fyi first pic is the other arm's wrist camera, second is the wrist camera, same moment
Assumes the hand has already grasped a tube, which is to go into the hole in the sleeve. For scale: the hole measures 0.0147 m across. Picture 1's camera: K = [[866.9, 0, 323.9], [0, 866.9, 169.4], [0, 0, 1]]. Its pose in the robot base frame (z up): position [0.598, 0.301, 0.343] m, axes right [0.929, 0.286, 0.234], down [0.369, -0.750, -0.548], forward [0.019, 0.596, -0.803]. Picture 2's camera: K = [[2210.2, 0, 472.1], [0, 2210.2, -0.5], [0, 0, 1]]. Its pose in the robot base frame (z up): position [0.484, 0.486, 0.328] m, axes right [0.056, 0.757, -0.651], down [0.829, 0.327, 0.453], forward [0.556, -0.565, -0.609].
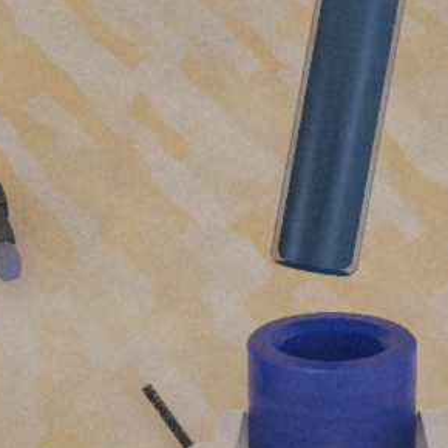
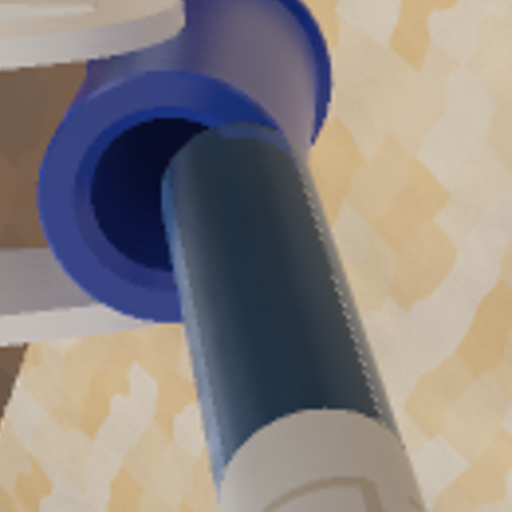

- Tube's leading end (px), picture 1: [312, 268]
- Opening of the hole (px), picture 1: [331, 338]
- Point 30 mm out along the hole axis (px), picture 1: [331, 127]
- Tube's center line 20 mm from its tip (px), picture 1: [336, 135]
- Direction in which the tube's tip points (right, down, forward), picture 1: [-0.18, 0.98, 0.00]
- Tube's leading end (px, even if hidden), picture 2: [236, 187]
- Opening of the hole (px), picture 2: [170, 199]
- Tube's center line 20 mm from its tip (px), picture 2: [264, 296]
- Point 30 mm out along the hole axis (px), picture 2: [132, 313]
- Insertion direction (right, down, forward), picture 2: [-0.04, -0.21, 0.98]
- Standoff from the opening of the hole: 8.3 mm
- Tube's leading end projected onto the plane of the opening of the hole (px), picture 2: [242, 160]
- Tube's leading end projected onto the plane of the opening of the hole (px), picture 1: [312, 321]
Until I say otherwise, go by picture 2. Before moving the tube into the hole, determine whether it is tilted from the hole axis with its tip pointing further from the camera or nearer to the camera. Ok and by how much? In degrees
6 degrees nearer
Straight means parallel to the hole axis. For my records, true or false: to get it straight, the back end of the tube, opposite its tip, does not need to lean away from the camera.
True
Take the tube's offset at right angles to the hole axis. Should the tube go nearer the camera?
No
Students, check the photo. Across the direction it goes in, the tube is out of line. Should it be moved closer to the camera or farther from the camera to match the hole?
Farther
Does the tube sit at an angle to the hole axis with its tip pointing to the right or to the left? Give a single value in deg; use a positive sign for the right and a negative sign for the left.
-12
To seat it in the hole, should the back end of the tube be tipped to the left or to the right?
left
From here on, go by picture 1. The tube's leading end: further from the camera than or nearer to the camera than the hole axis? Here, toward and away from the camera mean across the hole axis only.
Further
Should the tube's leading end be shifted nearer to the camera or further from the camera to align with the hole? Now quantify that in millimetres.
7.0 mm nearer
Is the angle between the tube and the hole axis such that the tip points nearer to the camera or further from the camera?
Nearer
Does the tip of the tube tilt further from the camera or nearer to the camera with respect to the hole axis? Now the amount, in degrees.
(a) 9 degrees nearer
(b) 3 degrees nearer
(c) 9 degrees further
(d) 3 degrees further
a
